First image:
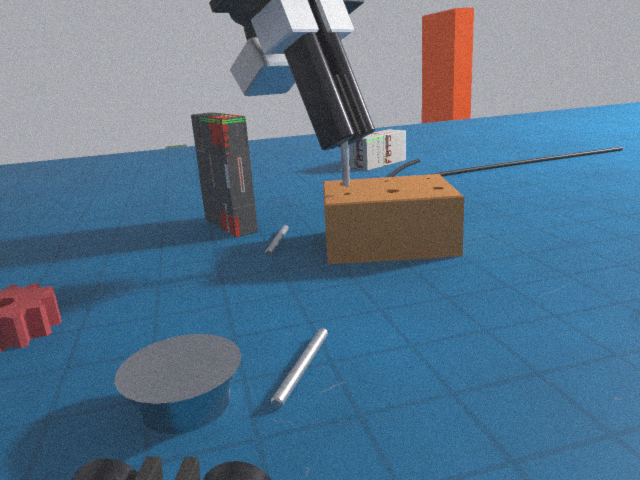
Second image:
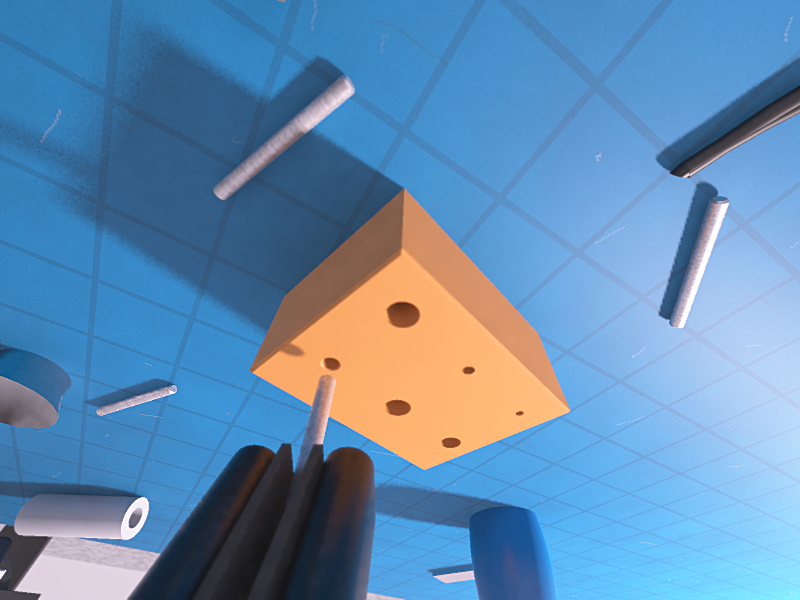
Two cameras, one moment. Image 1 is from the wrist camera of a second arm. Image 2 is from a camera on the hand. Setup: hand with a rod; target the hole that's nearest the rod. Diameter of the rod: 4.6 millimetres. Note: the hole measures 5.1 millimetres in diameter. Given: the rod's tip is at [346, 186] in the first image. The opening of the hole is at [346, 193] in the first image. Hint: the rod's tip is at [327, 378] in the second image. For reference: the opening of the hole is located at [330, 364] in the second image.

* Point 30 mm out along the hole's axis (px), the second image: [304, 472]
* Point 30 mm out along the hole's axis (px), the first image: [343, 143]
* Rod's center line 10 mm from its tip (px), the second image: [320, 410]
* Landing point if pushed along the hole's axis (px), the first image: [346, 193]
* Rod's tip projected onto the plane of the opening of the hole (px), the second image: [331, 364]
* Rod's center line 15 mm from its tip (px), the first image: [345, 161]

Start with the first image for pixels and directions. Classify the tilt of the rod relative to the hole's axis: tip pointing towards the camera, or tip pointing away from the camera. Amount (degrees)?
0.2° towards
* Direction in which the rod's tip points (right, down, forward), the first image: [0.06, 0.94, 0.32]
